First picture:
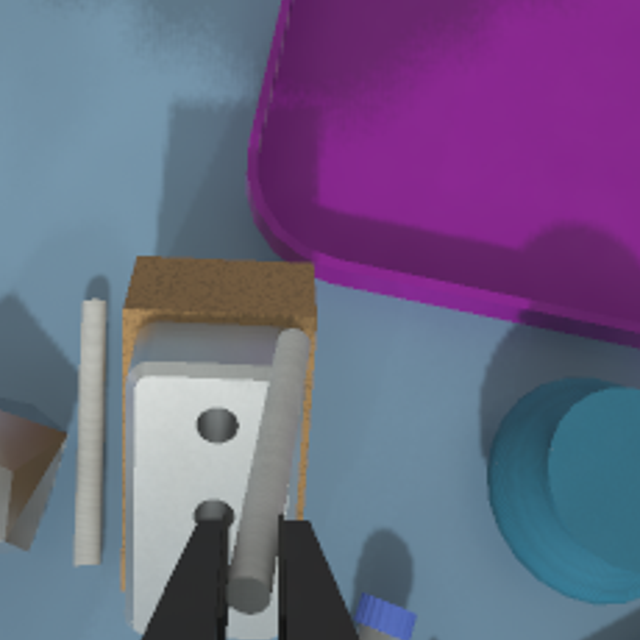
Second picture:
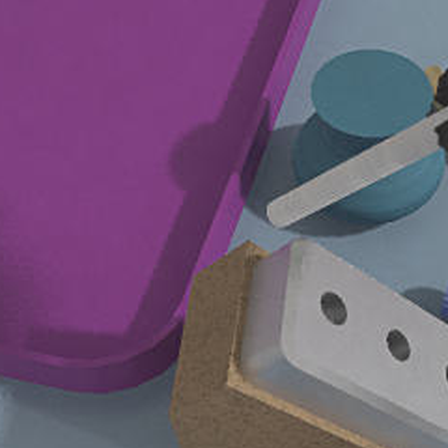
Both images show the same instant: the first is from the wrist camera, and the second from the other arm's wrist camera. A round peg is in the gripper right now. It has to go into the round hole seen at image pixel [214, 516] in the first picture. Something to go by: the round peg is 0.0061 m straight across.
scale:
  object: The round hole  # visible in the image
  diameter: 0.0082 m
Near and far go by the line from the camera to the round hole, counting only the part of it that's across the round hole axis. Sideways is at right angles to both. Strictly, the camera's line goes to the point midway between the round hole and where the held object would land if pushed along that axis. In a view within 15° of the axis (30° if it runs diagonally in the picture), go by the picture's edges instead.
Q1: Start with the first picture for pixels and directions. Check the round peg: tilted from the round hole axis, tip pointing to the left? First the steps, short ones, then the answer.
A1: Tip at (294, 343)
50 mm back along its center line: (257, 543)
If it were straight, that would be at (300, 545)
The difference has a component of 43.1 px to the left
At about 7.26 px/mm, that's 43.1 / 7.26 = 5.9 mm
Its rear end leans asin(5.9 / 50) = 7° that way, so its tip points to the right
Answer: no

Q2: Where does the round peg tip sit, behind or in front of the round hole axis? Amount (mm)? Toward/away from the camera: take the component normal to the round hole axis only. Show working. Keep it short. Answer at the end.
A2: The first picture: tip at (294, 343), round hole at (214, 516)
The second picture: tip at (277, 214), round hole at (398, 345)
Let g be the gap along the axis, d the offset away from the first picture's camera, and s the offset to the right in the first picture
s ≈ 14.1 mm
In the first picture it looks -29.9 mm out along the axis: 0.66 g + 0.75 d - 0.04 s = -29.9
In the second picture it looks -36.9 mm across the axis (down is positive): 0.63 d - 0.78 s = -36.9
Solving: g = 2.3 mm, d = -41.1 mm
Answer: 41.1 mm in front

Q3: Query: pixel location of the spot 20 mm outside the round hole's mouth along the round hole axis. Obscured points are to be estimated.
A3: (207, 596)

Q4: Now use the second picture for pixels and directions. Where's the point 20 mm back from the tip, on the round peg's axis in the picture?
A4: (339, 182)

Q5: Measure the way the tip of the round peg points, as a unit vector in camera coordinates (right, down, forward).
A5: [-0.69, 0.22, 0.69]

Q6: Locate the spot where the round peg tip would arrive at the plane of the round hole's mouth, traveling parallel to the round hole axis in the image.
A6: (271, 218)

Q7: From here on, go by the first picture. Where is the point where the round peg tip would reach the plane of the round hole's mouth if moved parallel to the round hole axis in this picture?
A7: (293, 336)

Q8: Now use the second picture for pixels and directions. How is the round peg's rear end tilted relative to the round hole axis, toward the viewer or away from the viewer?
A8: toward

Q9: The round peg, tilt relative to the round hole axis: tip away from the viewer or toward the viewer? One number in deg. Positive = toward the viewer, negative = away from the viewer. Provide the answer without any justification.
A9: -5
